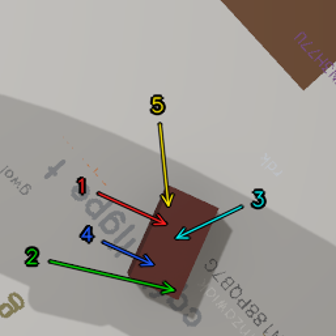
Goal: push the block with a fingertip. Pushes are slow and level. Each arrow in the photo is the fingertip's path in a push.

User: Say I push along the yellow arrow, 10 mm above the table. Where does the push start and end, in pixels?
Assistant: From [159, 123] to [168, 205]

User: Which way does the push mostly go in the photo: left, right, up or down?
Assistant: down

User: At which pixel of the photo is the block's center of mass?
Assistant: [172, 240]

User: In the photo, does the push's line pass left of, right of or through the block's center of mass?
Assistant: Through it

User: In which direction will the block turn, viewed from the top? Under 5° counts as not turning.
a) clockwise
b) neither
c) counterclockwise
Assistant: b
